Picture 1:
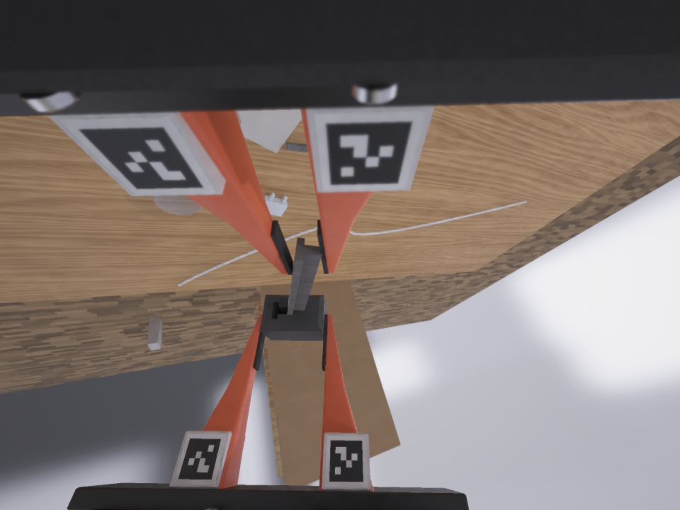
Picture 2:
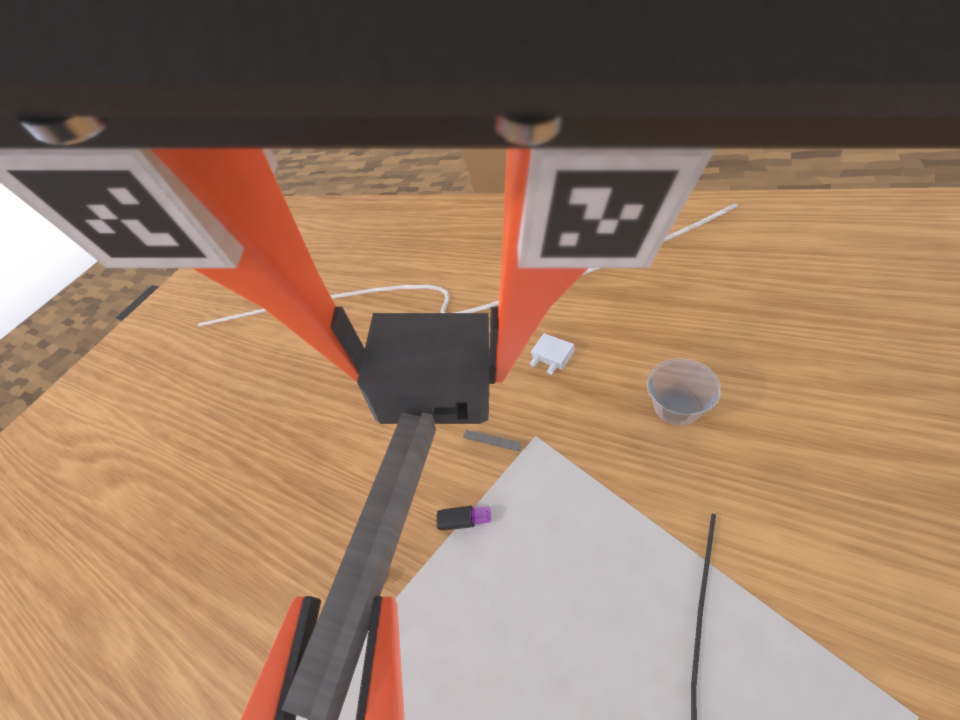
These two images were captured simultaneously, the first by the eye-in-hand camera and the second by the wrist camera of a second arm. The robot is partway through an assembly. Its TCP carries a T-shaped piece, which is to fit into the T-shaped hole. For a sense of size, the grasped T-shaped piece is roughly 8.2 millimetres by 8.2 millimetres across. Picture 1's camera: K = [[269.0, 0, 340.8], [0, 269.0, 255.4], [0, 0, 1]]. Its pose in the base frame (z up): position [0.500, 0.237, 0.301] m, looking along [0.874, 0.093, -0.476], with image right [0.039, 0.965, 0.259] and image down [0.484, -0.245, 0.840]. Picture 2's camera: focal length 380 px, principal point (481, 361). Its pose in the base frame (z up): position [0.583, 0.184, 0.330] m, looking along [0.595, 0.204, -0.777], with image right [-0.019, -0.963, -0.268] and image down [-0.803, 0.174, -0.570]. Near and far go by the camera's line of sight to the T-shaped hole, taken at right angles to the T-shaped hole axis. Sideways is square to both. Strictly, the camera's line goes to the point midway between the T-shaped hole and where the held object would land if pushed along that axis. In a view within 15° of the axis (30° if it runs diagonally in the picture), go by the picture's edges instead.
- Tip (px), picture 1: (296, 307)
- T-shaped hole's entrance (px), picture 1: (280, 310)
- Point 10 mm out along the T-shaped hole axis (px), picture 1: (276, 303)
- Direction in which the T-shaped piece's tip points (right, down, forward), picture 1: [-0.22, 0.49, 0.84]
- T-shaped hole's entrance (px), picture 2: (450, 411)
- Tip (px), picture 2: (418, 419)
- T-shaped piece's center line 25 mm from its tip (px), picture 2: (380, 522)
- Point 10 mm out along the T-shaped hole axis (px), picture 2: (448, 448)
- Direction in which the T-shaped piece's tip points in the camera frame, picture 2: [0.24, -0.79, 0.56]
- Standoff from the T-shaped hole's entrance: 1.6 mm
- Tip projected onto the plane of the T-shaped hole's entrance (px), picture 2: (419, 413)
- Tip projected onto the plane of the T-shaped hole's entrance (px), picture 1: (296, 308)
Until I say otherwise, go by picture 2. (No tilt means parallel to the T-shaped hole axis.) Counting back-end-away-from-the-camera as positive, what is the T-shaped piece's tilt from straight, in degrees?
3 degrees
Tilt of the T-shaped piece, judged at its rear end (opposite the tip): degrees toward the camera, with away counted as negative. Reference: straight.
-3°
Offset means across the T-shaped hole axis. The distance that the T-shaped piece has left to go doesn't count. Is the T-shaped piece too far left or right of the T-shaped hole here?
left
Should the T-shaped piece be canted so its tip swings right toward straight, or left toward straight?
Left
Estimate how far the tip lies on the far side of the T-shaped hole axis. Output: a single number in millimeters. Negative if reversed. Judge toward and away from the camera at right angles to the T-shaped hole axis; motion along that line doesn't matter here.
2.3
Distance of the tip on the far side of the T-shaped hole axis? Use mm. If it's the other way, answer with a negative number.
2.3
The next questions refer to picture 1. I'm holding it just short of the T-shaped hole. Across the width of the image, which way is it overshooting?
To the right.
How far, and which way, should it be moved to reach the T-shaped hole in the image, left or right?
7.1 mm left
